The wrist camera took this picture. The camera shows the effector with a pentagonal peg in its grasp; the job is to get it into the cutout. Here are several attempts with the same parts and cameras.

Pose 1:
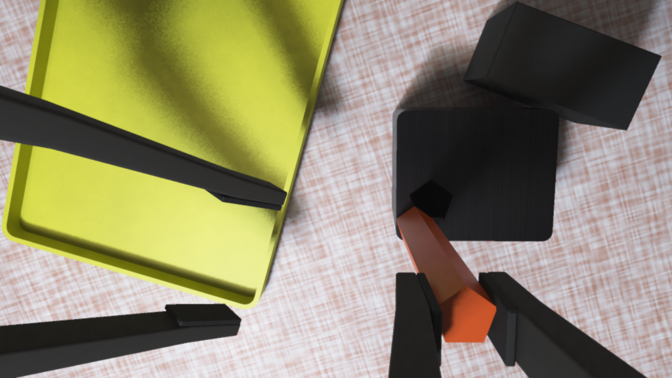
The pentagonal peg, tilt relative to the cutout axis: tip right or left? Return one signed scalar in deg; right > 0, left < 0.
-2.9
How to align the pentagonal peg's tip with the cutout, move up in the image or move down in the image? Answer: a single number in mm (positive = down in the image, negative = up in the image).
-9.3
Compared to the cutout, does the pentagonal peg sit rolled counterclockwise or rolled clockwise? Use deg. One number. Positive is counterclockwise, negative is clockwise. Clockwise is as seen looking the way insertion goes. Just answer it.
-0.1
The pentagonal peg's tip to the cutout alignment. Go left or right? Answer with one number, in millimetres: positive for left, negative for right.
-6.6

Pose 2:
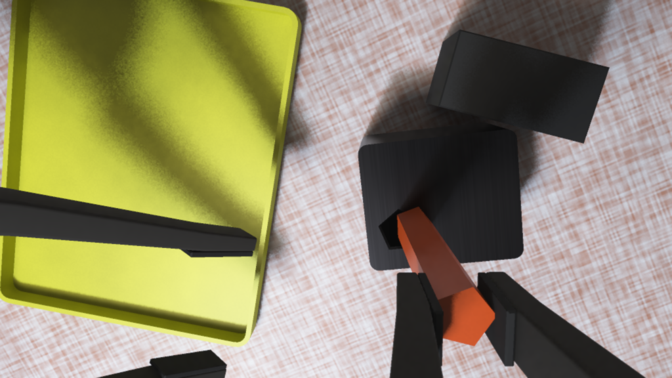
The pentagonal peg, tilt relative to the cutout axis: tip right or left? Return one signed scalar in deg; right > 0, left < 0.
-3.3
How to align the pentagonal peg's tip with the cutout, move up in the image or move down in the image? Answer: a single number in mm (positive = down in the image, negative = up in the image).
3.1
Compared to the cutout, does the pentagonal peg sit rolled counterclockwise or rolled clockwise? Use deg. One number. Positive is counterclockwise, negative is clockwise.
-21.1
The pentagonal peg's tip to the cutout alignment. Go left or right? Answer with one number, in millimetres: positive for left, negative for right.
5.1

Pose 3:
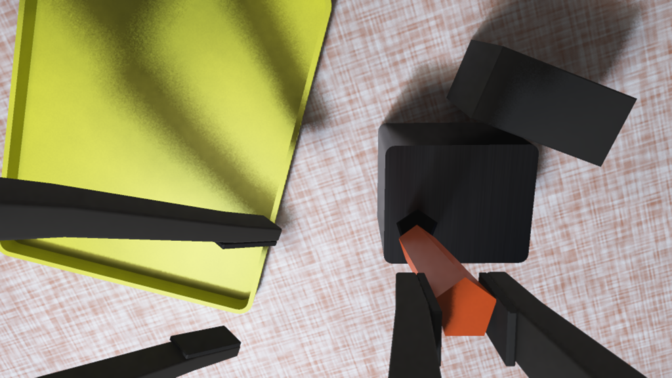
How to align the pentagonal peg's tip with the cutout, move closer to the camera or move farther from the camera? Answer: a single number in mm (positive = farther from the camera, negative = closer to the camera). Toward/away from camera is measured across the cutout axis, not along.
-0.6
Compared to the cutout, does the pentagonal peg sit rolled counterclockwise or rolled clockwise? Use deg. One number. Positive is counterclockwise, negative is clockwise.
0.0
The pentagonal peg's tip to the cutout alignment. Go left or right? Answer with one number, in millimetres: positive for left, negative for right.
-1.9

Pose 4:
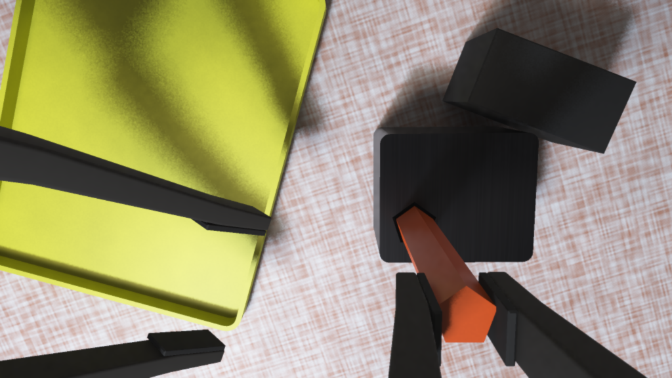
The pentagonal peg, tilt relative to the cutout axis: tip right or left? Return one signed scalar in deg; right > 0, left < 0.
0.0
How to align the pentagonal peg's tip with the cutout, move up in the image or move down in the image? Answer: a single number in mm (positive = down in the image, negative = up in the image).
0.0
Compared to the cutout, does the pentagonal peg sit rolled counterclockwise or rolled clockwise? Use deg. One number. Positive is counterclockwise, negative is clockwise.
0.0
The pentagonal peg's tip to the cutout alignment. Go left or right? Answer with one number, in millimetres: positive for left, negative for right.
0.0
